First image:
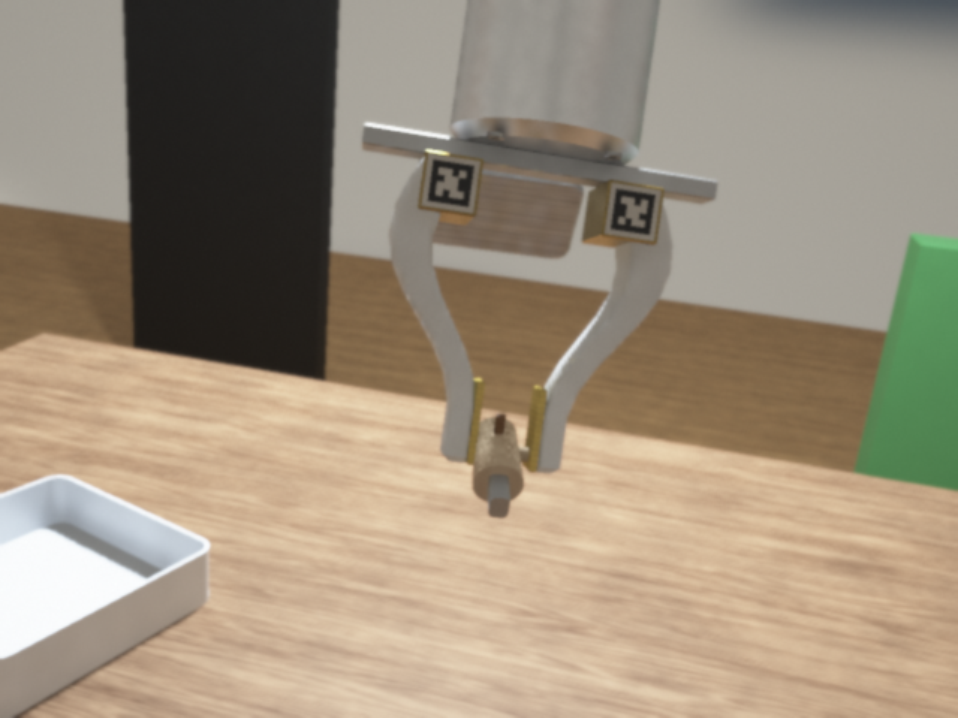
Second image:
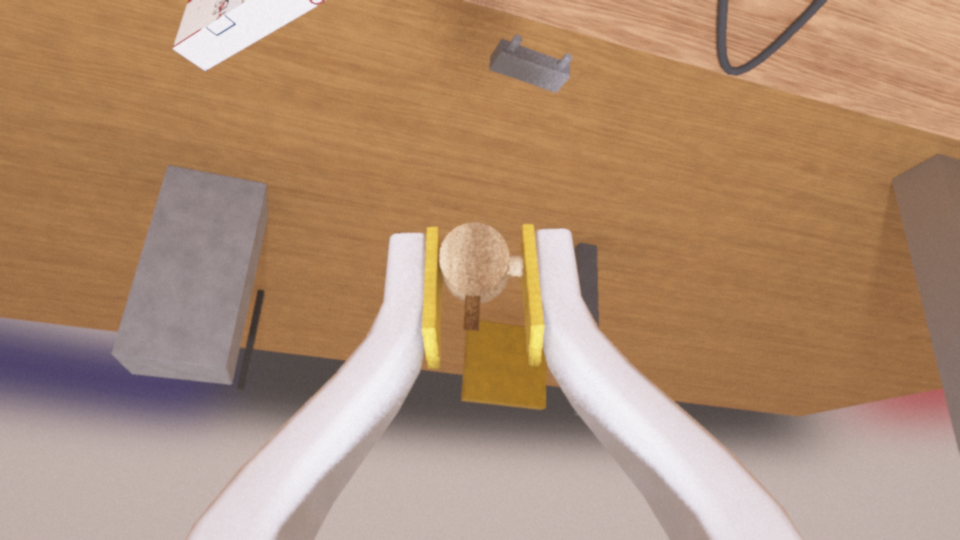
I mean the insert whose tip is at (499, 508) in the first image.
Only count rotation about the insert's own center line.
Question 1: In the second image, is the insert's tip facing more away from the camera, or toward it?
away
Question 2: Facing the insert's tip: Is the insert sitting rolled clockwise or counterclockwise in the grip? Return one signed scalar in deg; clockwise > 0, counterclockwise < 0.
-4.7
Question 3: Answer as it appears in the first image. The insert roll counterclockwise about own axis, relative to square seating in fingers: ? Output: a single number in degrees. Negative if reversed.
4.7
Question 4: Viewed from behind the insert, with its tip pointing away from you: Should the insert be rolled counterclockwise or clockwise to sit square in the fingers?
counterclockwise
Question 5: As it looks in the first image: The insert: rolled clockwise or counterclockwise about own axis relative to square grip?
counterclockwise
